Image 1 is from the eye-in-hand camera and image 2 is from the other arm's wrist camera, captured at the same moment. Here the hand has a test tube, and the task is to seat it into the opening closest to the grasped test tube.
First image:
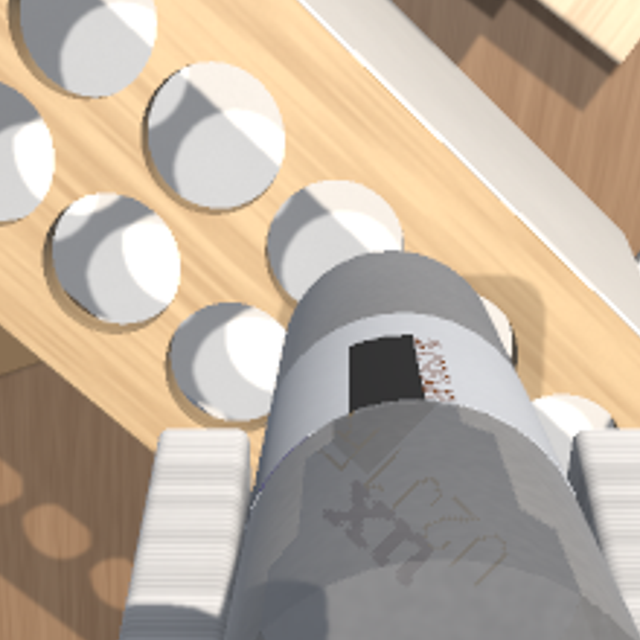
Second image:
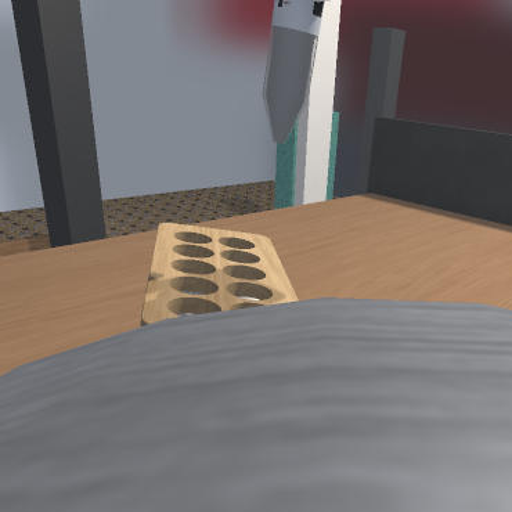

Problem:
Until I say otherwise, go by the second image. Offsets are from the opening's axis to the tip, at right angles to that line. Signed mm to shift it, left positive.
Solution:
7.3 mm
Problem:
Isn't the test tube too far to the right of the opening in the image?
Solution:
Yes
